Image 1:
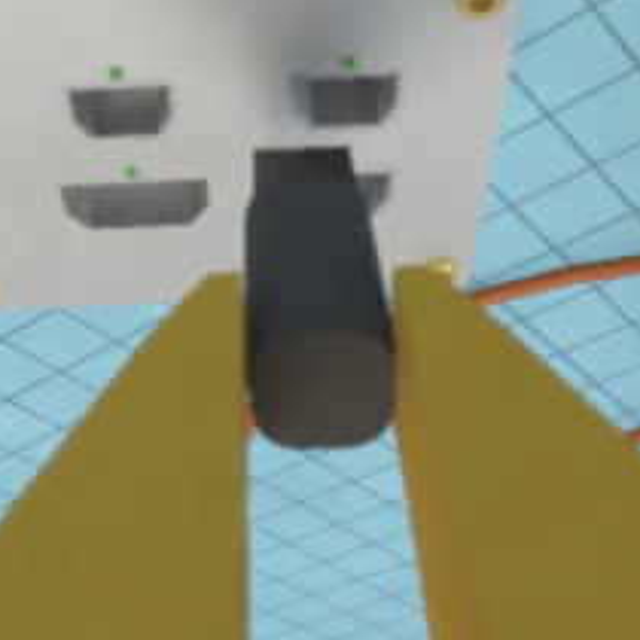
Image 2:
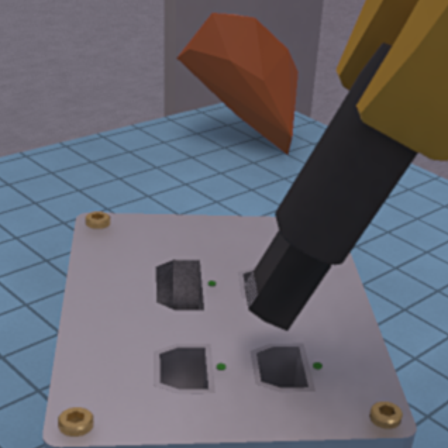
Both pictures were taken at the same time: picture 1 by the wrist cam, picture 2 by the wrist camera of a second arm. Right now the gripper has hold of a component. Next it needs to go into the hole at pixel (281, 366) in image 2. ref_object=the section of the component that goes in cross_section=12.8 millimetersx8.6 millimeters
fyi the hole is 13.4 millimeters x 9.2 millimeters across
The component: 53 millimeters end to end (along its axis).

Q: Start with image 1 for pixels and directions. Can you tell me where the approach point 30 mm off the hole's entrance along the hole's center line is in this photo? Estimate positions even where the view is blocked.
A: (367, 278)
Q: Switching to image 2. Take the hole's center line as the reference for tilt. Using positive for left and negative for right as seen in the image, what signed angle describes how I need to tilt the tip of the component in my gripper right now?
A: -24.8°
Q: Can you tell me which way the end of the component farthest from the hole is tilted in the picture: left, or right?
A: Right
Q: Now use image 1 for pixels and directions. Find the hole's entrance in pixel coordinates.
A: (347, 101)
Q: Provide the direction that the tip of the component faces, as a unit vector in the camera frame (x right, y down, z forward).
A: [-0.01, -0.48, 0.88]
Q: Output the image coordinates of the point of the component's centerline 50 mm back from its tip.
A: (321, 375)
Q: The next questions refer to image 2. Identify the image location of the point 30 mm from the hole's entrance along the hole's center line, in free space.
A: (295, 235)
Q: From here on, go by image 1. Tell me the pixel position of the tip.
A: (301, 176)
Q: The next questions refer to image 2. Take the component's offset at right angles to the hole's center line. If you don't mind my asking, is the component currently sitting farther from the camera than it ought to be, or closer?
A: farther
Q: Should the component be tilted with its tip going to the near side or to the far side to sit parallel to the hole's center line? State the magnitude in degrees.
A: Far side, 5.8 degrees
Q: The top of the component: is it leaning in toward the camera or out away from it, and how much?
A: Out away from the camera, 5.8 degrees
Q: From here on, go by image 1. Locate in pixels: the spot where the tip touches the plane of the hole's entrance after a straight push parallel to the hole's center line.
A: (297, 121)
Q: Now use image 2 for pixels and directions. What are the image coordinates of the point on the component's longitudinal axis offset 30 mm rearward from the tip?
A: (345, 181)
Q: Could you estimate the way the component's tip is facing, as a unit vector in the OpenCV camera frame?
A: [-0.51, 0.73, 0.46]
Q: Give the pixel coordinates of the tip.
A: (264, 306)
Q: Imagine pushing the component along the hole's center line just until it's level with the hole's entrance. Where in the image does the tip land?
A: (260, 346)
